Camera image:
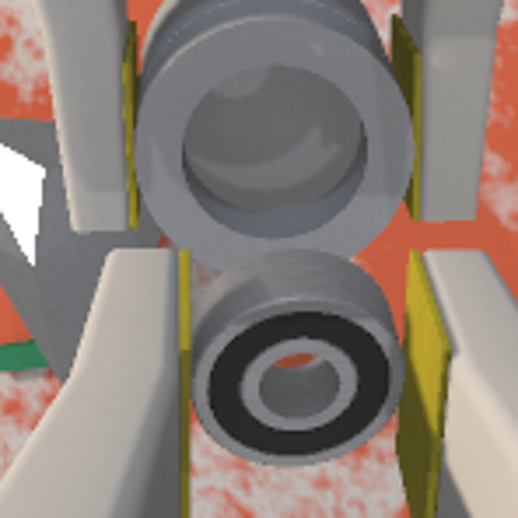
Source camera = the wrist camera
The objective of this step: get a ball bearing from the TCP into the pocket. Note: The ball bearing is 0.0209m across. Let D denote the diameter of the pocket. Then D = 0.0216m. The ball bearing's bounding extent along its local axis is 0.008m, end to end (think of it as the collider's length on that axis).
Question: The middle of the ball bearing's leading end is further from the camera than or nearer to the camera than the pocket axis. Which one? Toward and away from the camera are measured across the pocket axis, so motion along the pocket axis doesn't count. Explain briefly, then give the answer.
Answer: Leading end at (289, 336), pocket at (274, 154)
Gap along the axis ≈ 30.1 mm
Pushed straight in, it lands at (274, 217)
Its miss has a component of 62.3 px further from the camera
Scale that way ≈ 7.92 px/mm
Offset = 62.3 / 7.92 = 7.9 mm
Answer: further

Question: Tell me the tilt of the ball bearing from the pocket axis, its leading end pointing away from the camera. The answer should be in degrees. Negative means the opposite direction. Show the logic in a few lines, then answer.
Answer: Leading end at (289, 336)
10 mm back along its center line: (301, 398)
If it were straight, that would be at (296, 385)
The difference has a component of 13.8 px further from the camera
At about 9.12 px/mm, that's 13.8 / 9.12 = 1.5 mm
Its back end leans asin(1.5 / 10) = 9° that way, so its leading end points nearer to the camera
Answer: -9
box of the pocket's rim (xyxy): [181, 65, 367, 238]
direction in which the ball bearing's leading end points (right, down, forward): [-0.08, -0.59, 0.80]
